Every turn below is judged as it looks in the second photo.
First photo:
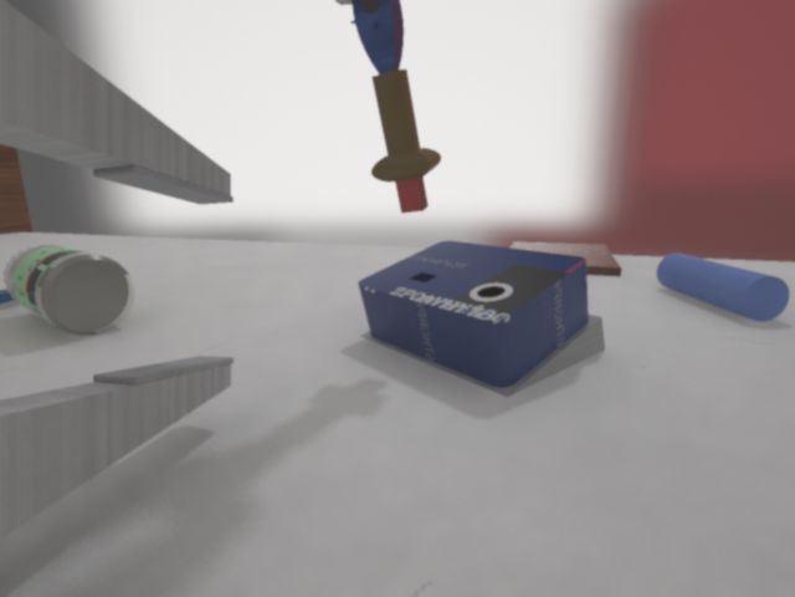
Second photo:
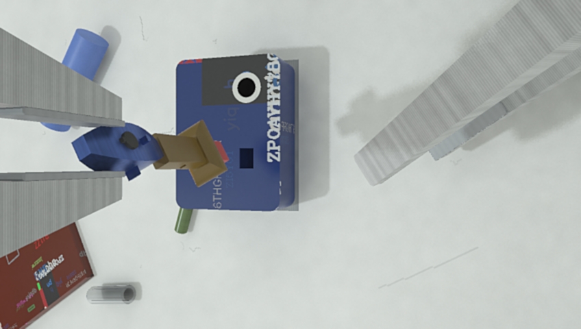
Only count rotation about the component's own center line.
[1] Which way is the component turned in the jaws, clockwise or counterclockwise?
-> counterclockwise
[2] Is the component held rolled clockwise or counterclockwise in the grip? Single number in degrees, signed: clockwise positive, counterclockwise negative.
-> -28
